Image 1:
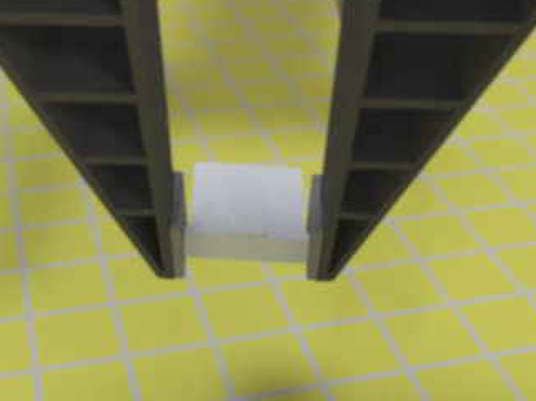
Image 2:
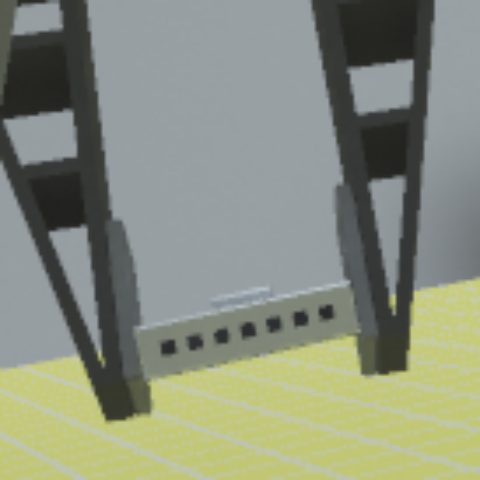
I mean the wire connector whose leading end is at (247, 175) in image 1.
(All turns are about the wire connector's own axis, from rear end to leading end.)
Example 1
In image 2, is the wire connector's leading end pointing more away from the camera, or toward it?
toward

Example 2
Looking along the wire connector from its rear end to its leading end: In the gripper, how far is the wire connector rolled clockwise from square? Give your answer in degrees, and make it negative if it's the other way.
3

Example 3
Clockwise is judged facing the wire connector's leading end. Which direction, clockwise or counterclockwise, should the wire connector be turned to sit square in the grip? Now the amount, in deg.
clockwise, 3 deg

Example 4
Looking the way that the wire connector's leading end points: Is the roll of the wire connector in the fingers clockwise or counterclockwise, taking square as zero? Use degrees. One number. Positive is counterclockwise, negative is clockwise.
-3

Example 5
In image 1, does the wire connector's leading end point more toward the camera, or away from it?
away

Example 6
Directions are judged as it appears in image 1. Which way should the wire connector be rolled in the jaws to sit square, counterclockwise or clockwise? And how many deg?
counterclockwise, 3 deg
